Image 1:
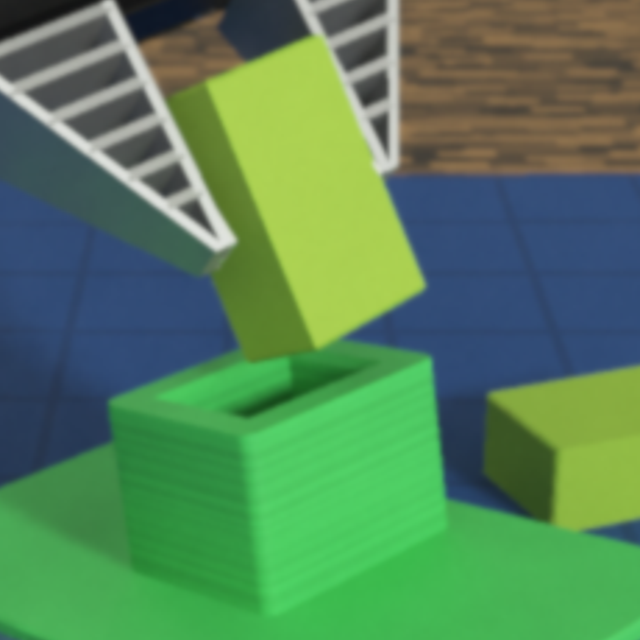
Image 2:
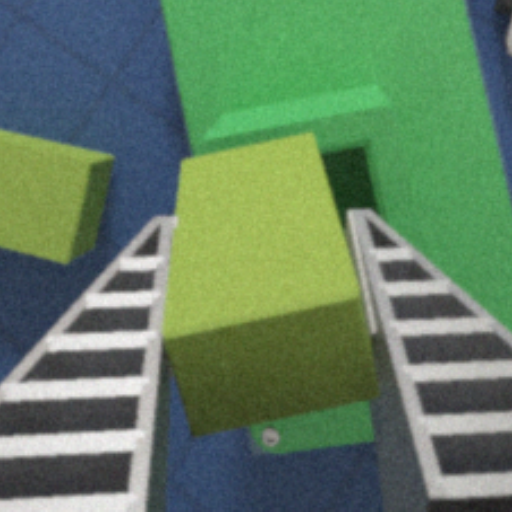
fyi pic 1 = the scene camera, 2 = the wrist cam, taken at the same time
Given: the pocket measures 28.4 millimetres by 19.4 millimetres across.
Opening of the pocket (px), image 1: [268, 379]
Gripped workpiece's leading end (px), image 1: [337, 327]
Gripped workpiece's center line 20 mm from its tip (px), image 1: [291, 216]
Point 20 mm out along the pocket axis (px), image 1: [254, 264]
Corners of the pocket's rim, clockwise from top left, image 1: [168, 395], [287, 348], [369, 363], [248, 413]
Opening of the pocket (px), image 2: [308, 204]
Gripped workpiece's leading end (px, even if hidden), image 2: [256, 183]
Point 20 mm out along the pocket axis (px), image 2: [305, 240]
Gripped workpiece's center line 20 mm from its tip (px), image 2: [262, 245]
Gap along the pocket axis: 7.6 mm
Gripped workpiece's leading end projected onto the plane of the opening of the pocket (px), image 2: [260, 172]
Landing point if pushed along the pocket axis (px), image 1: [342, 371]
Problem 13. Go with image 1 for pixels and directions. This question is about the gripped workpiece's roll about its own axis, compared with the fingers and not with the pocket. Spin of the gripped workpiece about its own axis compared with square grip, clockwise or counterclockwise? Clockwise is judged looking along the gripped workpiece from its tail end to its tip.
Counterclockwise
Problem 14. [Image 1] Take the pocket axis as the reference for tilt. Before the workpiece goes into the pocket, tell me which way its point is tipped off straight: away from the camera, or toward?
Toward
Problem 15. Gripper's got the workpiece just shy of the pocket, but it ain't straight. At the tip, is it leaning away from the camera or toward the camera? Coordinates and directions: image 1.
Toward
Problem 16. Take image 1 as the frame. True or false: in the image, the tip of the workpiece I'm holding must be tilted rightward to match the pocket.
False
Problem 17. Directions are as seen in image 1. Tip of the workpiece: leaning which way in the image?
Right
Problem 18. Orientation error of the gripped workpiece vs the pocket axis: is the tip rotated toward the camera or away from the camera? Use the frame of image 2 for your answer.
Toward
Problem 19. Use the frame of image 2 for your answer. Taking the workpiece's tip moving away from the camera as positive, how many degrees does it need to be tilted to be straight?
12°
